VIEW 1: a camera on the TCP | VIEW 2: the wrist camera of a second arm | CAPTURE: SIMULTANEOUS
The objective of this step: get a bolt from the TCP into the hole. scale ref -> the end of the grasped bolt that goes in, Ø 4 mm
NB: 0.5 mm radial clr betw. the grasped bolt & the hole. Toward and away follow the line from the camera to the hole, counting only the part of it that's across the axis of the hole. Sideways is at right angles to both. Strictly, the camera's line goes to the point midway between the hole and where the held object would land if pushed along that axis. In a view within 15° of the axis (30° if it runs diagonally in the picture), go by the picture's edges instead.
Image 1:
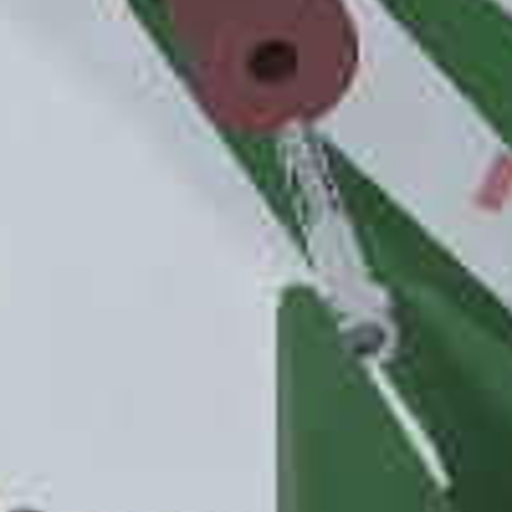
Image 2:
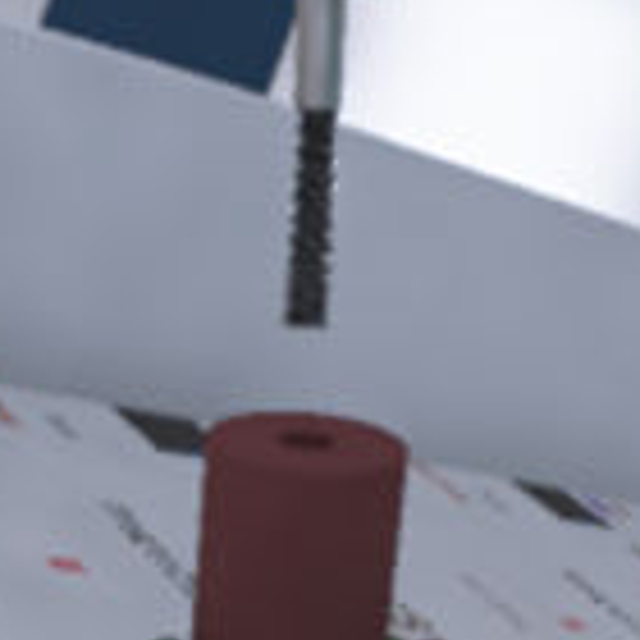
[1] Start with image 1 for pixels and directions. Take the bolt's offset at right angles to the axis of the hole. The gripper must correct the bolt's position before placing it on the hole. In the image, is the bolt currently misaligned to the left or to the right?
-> To the left
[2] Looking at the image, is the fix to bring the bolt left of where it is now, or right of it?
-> The fix is to bring it right.
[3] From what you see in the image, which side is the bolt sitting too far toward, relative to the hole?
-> The left
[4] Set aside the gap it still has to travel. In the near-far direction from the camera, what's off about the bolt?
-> It's too far from the camera.
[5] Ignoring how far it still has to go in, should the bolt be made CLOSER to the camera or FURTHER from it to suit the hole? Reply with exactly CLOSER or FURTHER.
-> CLOSER
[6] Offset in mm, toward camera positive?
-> -1.9 mm
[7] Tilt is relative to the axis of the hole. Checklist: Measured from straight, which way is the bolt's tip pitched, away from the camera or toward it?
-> The tip is pitched 7° away from the camera.
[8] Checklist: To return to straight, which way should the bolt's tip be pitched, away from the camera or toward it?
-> The tip should be pitched 7° toward the camera.
